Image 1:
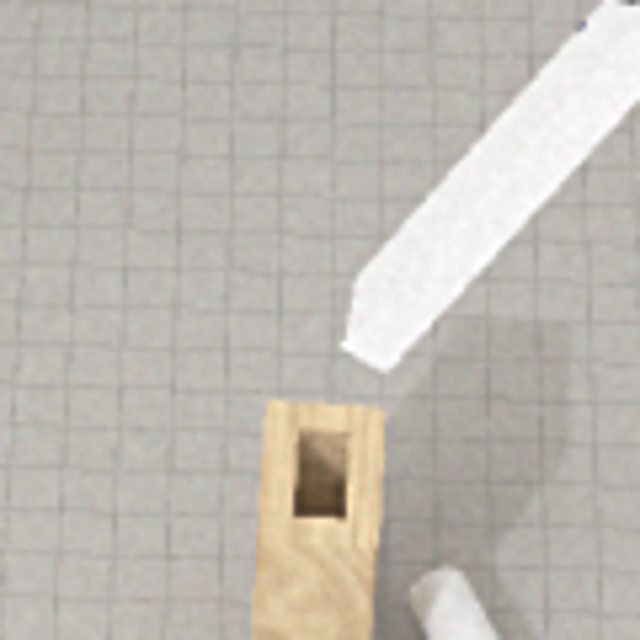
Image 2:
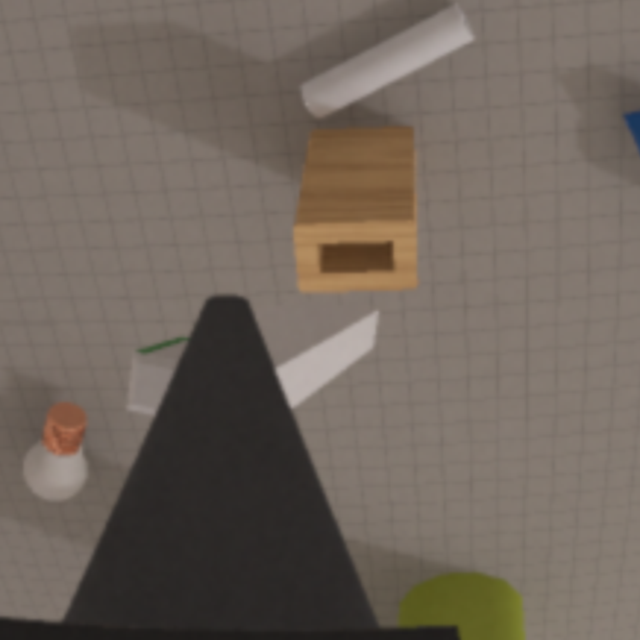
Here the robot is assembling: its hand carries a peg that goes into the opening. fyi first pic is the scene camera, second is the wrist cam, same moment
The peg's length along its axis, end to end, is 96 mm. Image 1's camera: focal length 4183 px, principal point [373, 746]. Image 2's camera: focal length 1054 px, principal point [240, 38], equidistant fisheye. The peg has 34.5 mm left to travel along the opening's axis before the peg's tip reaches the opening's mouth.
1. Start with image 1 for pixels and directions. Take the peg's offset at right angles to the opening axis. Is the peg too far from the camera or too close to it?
Too far from the camera, by 3 mm.
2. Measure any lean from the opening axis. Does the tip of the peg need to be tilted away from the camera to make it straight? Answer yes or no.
yes
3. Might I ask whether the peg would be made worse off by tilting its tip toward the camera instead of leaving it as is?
Yes
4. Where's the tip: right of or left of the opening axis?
Right
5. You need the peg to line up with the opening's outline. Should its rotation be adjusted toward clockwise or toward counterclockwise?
It should be adjusted toward counterclockwise.
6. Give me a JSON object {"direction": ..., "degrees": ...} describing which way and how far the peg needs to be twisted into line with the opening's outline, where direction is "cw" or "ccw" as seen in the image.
{"direction": "ccw", "degrees": 7.2}
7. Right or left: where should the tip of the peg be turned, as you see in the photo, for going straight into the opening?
right
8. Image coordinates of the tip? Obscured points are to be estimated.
[367, 329]
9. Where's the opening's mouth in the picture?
[321, 473]
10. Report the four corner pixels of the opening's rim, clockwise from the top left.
[298, 428], [351, 431], [346, 519], [292, 516]
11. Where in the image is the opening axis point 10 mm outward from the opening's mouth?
[324, 435]
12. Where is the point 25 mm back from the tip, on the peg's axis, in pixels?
[456, 231]
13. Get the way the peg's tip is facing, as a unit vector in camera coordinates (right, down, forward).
[-0.55, 0.55, 0.63]
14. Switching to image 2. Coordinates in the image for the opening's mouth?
[356, 257]
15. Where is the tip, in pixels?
[336, 322]
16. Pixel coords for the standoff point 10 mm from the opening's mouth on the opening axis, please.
[354, 280]
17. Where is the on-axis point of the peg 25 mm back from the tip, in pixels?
[311, 335]
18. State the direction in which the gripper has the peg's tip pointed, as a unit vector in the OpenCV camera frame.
[0.28, 0.16, 0.95]
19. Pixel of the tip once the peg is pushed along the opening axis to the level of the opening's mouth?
[344, 238]
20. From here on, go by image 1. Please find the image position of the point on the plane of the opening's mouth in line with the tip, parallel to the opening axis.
[357, 464]
